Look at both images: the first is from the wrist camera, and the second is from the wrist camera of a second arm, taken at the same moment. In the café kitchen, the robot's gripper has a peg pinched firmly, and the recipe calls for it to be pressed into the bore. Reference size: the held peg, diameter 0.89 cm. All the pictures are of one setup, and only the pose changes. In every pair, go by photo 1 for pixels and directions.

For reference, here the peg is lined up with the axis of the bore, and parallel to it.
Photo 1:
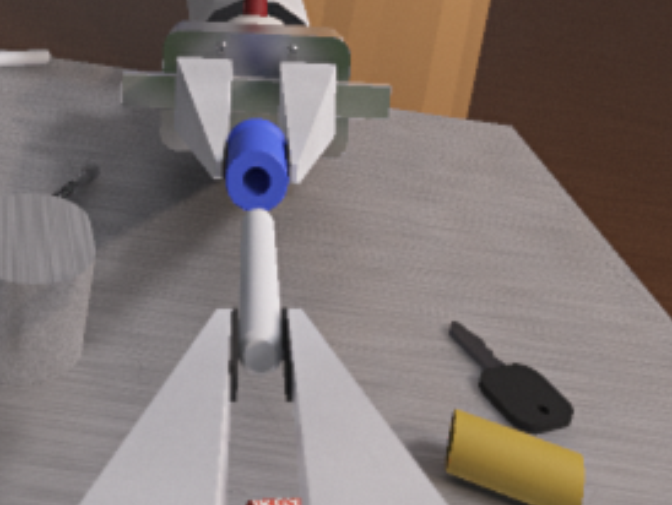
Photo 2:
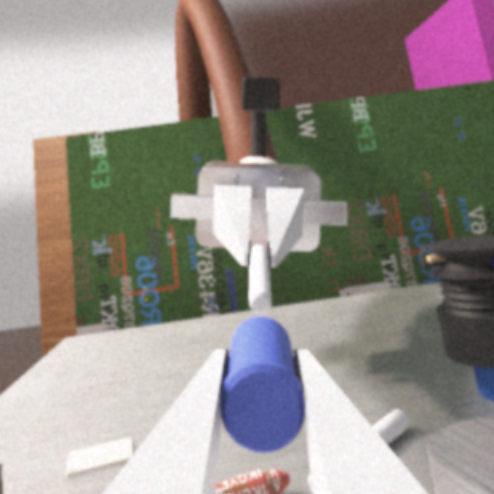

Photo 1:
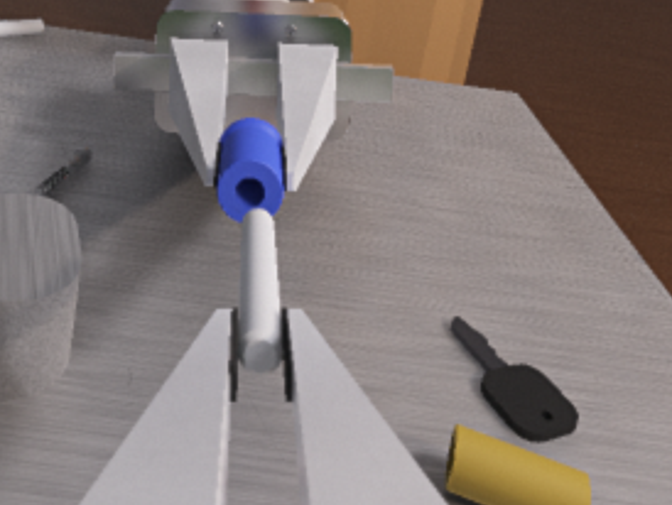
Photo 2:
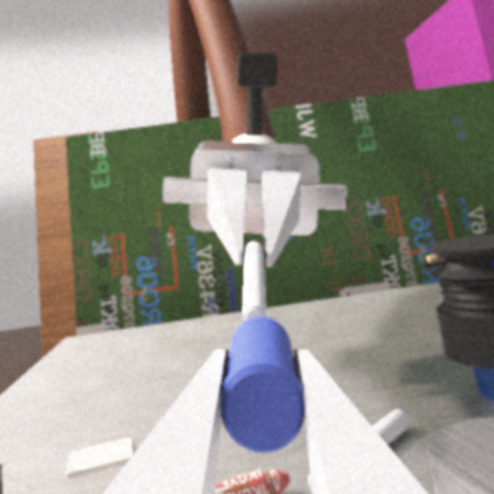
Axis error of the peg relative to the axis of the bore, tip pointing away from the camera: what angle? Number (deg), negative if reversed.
5

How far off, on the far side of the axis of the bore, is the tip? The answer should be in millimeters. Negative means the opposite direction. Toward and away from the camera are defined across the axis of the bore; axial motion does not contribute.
0
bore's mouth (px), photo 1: (250, 192)
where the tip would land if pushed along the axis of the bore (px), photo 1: (257, 191)
